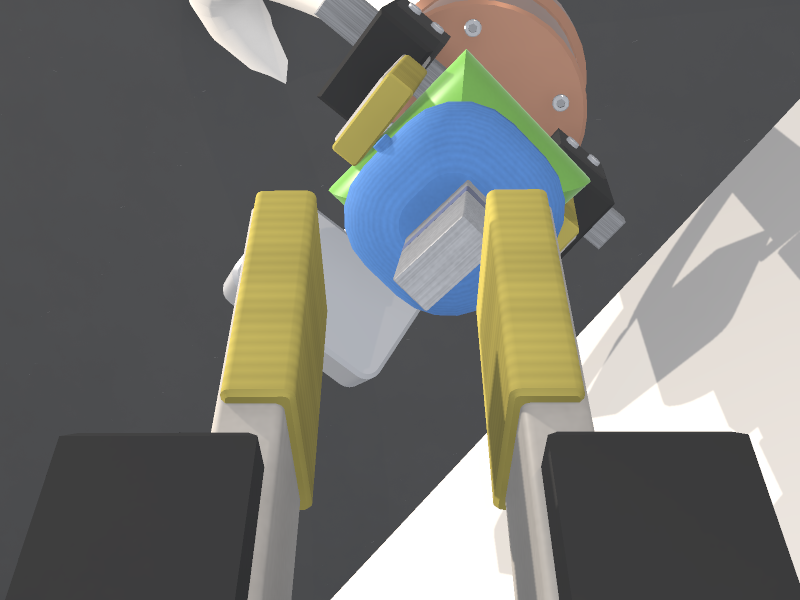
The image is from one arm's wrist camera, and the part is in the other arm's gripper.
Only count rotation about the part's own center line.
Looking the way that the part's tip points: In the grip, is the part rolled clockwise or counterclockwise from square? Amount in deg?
6° counterclockwise
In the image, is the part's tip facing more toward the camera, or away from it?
toward
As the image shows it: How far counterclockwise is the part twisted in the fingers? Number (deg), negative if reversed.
-6
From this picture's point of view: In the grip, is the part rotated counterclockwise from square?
no
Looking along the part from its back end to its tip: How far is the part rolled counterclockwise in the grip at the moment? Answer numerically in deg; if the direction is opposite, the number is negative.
6
